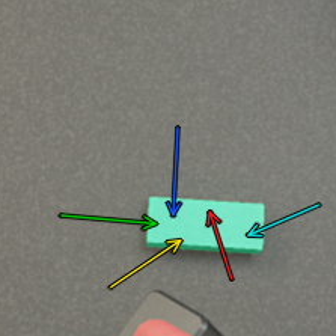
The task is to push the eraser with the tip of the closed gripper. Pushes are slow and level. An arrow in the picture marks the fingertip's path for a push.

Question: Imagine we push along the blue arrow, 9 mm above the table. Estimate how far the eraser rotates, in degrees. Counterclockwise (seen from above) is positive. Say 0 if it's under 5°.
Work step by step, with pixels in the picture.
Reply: The push goes from [177, 127] to [173, 215].
In the picture, it goes mostly down.
The center of mass is at [204, 225].
The push's line passes left of the center of mass.
Pushing down, left of the center of mass, turns it counterclockwise.
Answer: 23
